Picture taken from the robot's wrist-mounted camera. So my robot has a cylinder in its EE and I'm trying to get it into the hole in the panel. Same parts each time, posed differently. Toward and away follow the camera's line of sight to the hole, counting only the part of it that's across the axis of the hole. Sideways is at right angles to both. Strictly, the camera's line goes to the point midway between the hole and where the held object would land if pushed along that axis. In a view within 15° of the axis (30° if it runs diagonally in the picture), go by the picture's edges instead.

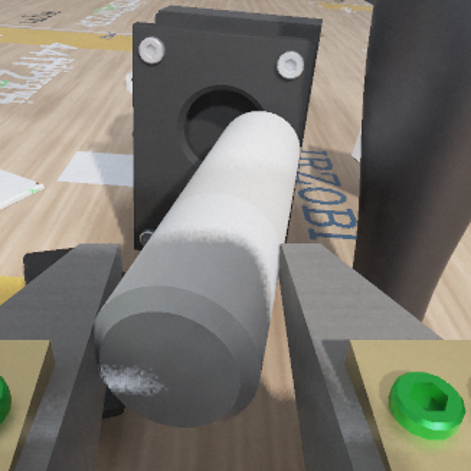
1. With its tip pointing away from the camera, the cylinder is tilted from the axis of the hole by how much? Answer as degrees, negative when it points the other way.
2.9
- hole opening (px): [222, 132]
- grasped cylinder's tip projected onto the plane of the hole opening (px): [260, 147]
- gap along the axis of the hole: 1 mm

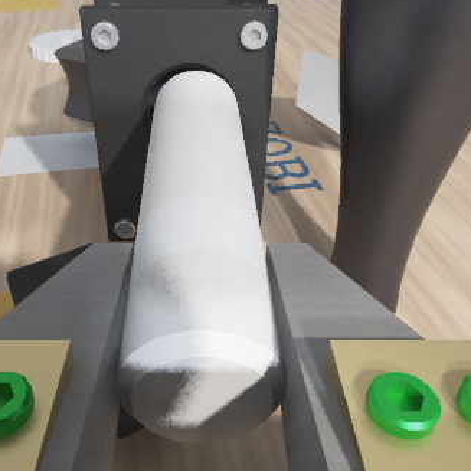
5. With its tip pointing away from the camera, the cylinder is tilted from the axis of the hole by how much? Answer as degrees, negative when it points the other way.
0.0
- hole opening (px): [189, 111]
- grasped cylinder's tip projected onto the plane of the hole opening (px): [196, 107]
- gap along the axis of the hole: 0 mm

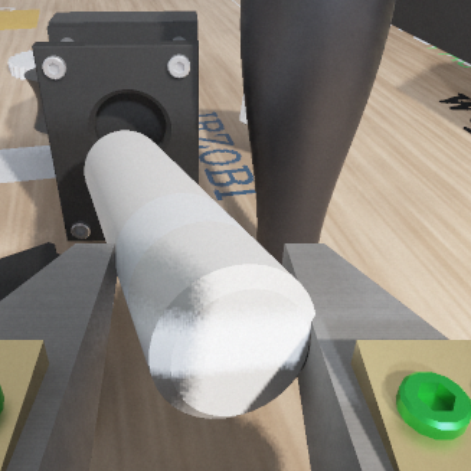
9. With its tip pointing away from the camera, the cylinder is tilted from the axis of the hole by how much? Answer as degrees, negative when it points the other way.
17.1
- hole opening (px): [130, 129]
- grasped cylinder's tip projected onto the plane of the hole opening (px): [130, 130]
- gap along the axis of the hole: 24 mm

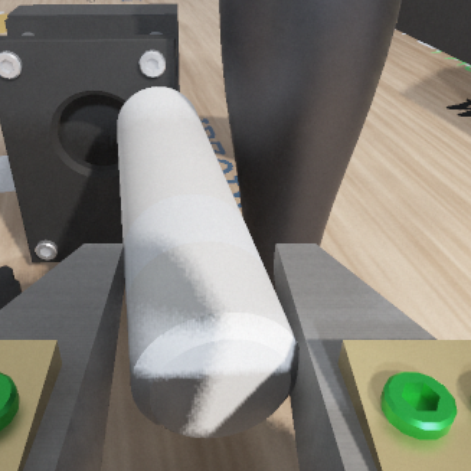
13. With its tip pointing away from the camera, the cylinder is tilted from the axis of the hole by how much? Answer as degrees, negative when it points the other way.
4.0
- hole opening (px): [98, 136]
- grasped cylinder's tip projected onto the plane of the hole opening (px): [157, 122]
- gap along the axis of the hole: 1 mm

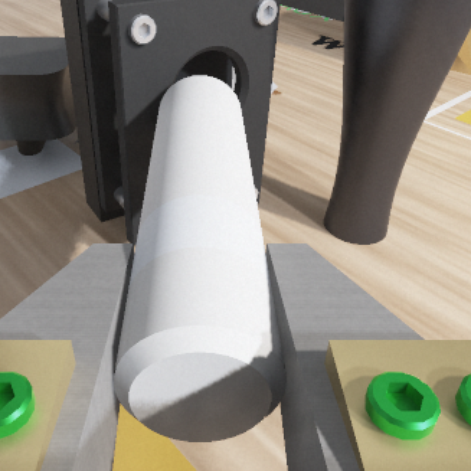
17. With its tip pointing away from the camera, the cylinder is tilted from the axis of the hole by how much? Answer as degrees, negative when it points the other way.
26.2
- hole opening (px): [210, 94]
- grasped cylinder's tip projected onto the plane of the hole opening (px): [191, 106]
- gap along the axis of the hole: 4 mm

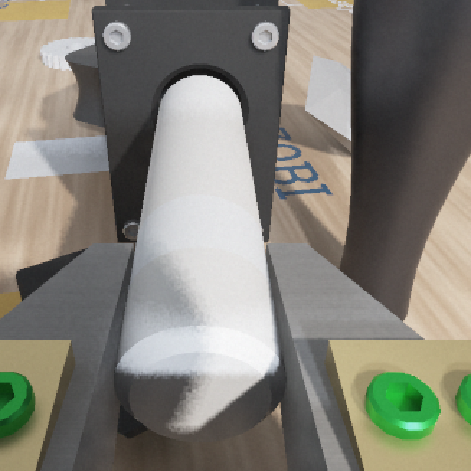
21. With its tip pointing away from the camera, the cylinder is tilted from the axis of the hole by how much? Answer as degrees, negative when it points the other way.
0.0
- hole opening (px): [200, 112]
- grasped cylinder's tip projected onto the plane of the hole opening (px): [200, 112]
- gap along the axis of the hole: 0 mm

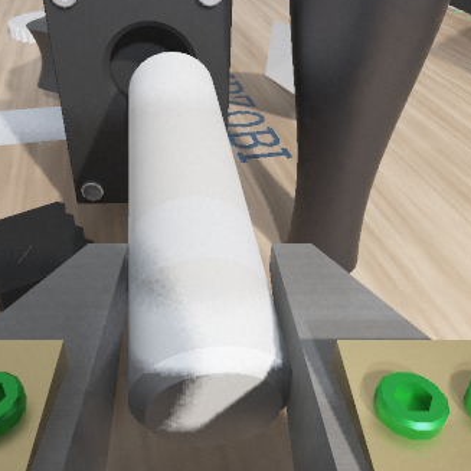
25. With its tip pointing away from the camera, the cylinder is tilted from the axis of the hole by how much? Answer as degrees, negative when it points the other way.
-3.7
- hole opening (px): [150, 70]
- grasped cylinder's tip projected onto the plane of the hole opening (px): [171, 75]
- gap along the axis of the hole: 9 mm

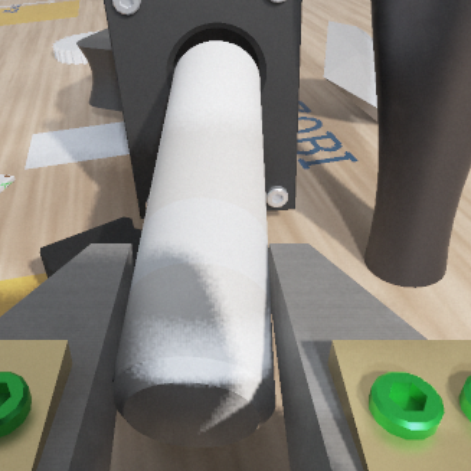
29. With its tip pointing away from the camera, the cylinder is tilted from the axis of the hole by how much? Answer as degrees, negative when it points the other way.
-8.4
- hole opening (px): [216, 75]
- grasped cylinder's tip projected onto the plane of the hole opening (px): [216, 75]
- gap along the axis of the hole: 3 mm
